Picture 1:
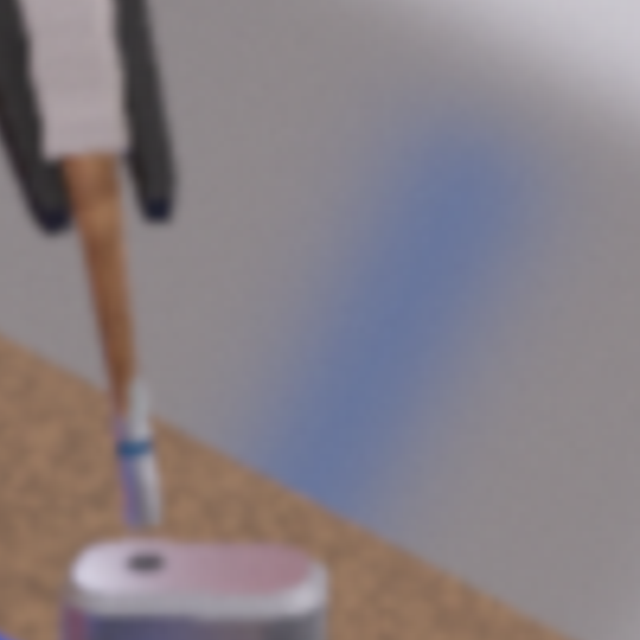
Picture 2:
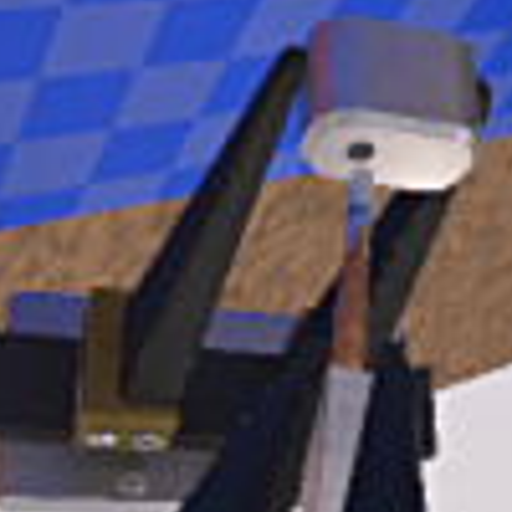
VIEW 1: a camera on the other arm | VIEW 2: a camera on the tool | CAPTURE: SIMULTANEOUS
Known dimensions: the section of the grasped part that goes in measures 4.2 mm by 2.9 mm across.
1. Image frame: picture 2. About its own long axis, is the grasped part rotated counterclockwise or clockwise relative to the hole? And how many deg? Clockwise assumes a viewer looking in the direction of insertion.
Unclear from this view: probably between 48.0° clockwise and 19.0° counterclockwise. A closer look or another angle would help.
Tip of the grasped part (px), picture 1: (144, 522)
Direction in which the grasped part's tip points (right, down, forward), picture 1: [0.10, 0.96, 0.25]
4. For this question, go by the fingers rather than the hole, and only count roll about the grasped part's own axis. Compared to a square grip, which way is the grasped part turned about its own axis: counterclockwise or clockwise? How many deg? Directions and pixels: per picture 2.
Unclear from this view: somewhere between 80.0° clockwise and 12.0° clockwise. A closer look or another angle would help.
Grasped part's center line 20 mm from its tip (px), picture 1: (110, 292)
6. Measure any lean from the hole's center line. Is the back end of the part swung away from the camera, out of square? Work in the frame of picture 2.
No
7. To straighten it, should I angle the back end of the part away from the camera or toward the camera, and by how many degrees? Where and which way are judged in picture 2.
Away from the camera, 8.4 degrees
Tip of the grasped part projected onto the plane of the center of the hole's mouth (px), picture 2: (360, 151)
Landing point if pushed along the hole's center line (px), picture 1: (145, 562)
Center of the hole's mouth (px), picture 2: (360, 151)
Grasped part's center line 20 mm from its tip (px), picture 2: (351, 306)
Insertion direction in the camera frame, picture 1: [-0.03, 0.93, 0.36]
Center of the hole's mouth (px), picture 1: (145, 563)
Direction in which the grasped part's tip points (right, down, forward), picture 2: [-0.01, -0.83, 0.56]
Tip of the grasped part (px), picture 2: (361, 176)
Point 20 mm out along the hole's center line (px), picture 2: (365, 291)
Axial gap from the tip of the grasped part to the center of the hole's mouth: 4 mm
